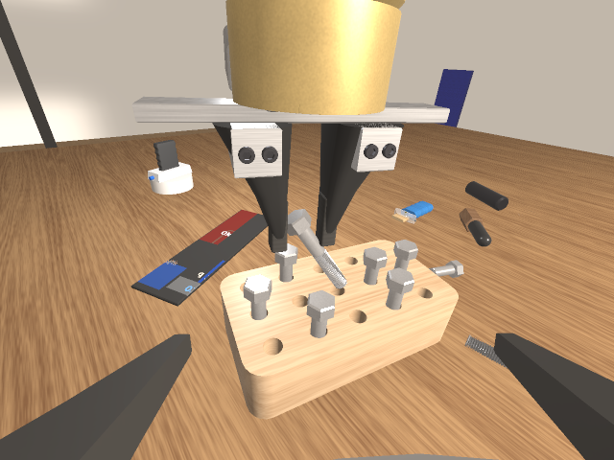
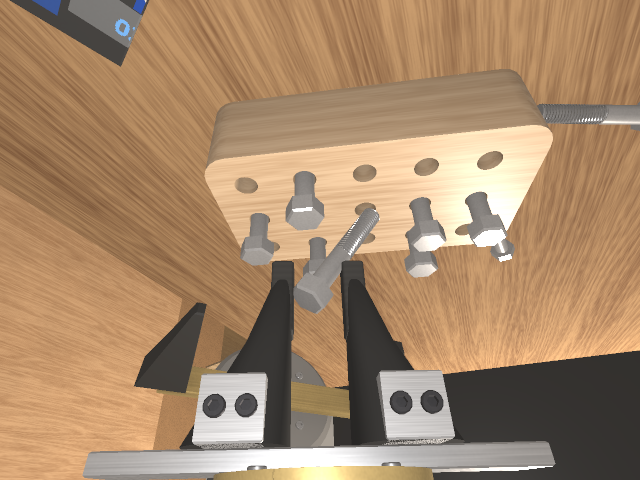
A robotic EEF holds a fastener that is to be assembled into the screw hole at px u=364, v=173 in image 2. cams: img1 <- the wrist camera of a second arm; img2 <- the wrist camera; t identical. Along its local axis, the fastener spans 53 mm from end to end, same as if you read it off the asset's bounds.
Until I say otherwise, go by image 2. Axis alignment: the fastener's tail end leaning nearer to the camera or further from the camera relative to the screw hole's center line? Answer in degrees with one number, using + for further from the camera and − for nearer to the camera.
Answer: -16
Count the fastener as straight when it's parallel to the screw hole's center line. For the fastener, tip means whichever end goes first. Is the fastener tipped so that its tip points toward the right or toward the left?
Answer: Its tip points toward the right.
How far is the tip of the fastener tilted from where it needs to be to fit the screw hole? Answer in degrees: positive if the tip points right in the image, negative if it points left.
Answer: +30°
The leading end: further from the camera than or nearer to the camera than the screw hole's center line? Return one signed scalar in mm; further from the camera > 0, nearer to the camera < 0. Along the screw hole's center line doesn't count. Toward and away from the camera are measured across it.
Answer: 21
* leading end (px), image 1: [341, 283]
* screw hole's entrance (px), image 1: [320, 268]
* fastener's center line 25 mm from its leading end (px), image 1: [320, 254]
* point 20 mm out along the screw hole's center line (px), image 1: [322, 242]
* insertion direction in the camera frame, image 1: [-0.05, 0.86, 0.51]
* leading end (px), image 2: [371, 215]
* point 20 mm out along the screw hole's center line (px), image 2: [369, 213]
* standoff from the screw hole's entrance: 4 mm
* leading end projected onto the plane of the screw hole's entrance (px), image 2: [370, 208]
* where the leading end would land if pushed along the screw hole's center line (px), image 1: [340, 288]
